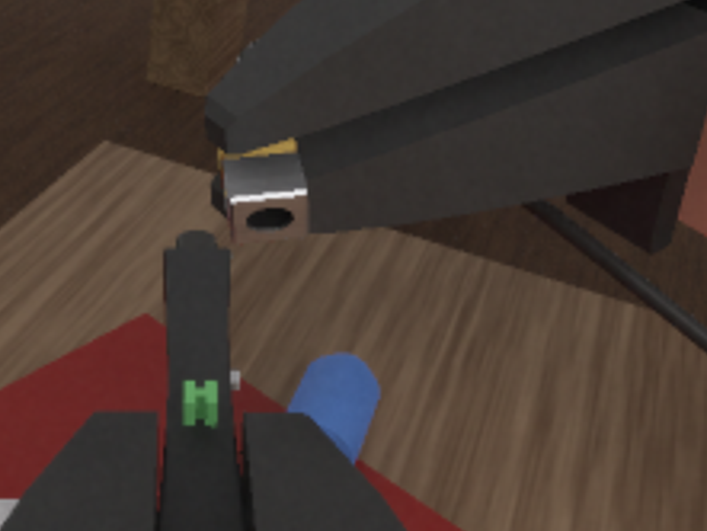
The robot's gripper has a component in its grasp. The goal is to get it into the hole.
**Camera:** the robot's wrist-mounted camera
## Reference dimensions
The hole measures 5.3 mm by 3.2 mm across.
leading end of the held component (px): (196, 239)
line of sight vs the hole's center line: 39°
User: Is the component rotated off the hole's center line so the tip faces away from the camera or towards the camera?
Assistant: away
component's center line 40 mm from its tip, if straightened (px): (230, 519)
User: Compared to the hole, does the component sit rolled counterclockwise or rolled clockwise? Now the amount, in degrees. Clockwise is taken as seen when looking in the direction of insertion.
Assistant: clockwise, 6°
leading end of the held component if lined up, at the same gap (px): (270, 225)
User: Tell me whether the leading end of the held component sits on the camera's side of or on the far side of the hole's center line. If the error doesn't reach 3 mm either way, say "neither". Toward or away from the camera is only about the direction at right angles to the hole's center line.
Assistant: neither
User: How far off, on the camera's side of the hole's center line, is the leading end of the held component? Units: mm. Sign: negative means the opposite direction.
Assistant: 0
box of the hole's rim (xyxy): [247, 209, 291, 230]
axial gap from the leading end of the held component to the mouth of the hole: 1 mm
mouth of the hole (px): (269, 219)
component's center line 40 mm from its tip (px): (200, 484)
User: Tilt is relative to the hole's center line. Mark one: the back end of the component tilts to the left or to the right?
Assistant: left
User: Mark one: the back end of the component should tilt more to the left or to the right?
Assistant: right
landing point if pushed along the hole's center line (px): (195, 234)
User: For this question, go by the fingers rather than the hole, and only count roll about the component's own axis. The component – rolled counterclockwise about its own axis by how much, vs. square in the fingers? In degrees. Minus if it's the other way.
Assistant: 0
